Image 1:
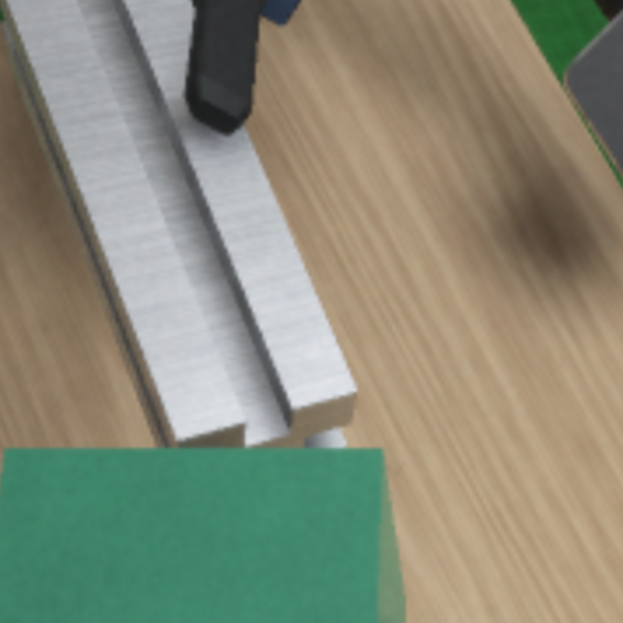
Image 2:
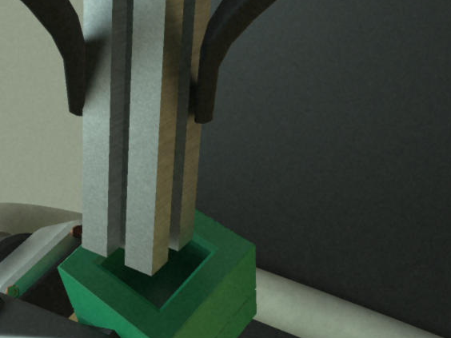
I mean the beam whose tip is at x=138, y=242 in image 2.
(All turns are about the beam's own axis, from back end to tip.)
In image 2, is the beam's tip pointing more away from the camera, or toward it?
away
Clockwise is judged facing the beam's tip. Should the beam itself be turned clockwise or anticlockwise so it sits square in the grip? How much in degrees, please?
clockwise, 28 degrees
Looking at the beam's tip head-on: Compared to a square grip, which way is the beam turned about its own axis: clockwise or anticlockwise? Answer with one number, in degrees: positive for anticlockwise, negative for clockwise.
28
